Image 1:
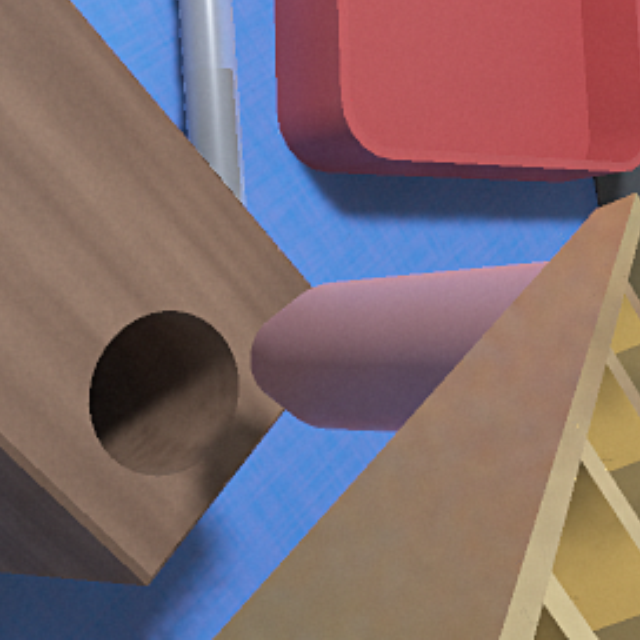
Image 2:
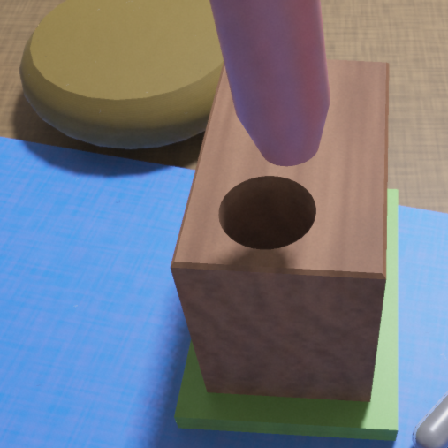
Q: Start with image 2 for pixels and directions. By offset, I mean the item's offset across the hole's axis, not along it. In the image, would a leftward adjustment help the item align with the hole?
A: Yes
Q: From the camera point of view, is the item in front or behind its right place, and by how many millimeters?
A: In front, 2 mm
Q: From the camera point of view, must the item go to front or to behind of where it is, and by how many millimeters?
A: To behind, 2 mm
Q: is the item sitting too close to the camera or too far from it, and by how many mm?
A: too close to the camera, 2 mm
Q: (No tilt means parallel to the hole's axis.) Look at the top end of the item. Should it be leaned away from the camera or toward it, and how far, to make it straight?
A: Toward the camera, 4 degrees
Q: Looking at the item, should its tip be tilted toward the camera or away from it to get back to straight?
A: away
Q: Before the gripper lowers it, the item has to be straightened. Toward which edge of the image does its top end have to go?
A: Right
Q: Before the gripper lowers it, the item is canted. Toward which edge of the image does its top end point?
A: Left
